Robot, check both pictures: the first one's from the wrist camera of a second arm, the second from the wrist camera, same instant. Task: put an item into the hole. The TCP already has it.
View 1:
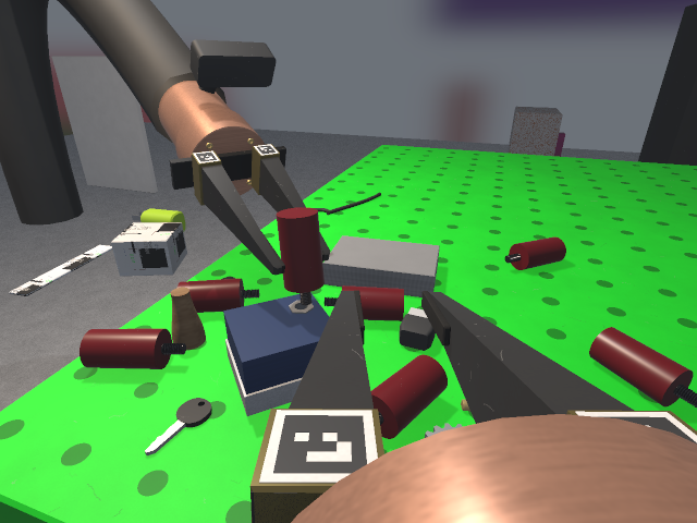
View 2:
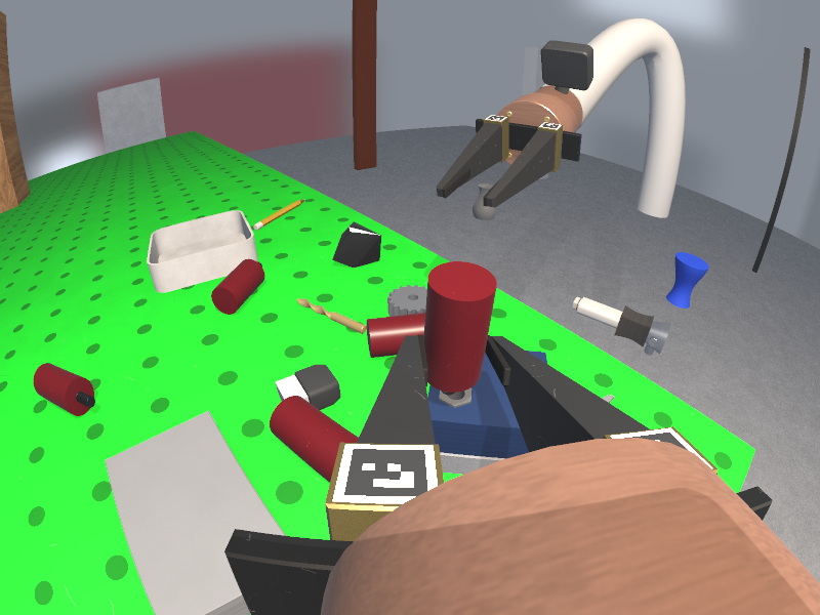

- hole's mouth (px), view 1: [301, 306]
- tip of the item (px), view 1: [306, 302]
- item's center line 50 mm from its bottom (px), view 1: [299, 233]
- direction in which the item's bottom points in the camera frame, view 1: [0.05, 0.93, 0.37]
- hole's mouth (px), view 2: [455, 393]
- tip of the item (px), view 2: [448, 389]
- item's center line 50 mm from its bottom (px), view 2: [459, 308]
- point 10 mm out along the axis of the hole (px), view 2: [457, 378]
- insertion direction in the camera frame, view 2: [-0.02, 0.84, 0.55]
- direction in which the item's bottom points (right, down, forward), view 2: [-0.03, 0.78, 0.63]
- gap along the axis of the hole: 1.8 mm
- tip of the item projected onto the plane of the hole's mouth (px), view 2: [448, 391]
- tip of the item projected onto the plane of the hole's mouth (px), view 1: [306, 305]
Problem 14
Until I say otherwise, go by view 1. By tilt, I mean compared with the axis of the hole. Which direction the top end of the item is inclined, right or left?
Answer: It is inclined to the left.
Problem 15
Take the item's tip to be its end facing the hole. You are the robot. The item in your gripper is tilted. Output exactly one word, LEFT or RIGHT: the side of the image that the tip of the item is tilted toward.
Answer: RIGHT
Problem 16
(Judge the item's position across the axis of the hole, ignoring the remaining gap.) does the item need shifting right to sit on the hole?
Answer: no
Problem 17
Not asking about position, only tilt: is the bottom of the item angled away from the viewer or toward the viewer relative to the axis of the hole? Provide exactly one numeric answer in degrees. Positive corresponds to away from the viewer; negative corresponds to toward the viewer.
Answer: -4.9
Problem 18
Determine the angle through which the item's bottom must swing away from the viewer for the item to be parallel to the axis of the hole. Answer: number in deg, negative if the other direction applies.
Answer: 4.9
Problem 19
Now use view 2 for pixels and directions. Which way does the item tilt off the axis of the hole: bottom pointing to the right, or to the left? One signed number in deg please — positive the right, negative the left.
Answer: -1.1
